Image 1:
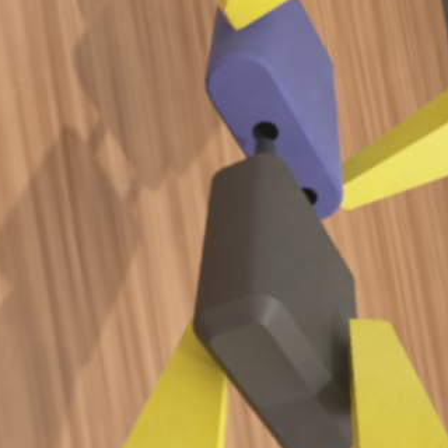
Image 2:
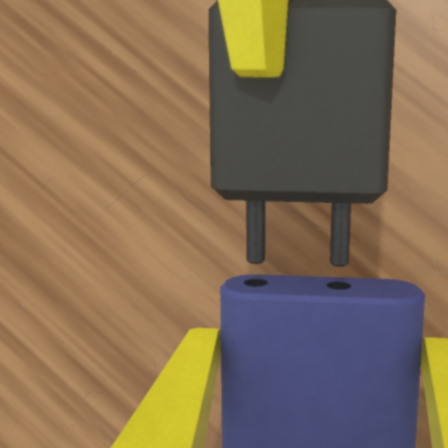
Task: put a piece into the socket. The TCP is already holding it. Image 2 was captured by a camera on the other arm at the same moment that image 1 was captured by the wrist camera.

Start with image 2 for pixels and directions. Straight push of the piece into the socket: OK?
Yes. It's lined up and straight, so guide it straight in.
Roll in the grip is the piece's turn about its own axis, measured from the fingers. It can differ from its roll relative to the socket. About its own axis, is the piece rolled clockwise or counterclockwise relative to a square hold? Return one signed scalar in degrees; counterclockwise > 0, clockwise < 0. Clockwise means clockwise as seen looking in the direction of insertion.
26
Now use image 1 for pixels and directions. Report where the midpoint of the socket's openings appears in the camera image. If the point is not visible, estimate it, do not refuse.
[285, 165]
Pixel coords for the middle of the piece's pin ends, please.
[285, 179]
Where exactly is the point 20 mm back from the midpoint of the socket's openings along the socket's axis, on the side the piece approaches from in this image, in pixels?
[284, 224]
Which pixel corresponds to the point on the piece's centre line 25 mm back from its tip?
[284, 258]
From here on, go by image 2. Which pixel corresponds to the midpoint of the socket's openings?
[297, 284]
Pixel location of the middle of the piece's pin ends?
[297, 263]
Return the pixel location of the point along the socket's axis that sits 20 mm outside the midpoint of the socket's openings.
[298, 198]
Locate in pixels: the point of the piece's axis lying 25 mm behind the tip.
[299, 153]
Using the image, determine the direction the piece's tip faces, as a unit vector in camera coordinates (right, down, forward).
[-0.01, 0.97, 0.23]
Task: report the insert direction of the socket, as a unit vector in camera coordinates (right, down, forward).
[-0.01, 0.97, 0.23]
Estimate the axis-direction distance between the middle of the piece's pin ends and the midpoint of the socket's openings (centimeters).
0.50 cm
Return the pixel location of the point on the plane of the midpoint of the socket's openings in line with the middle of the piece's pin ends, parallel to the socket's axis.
[296, 284]
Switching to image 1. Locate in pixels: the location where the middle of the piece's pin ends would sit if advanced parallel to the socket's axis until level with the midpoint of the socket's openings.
[285, 165]
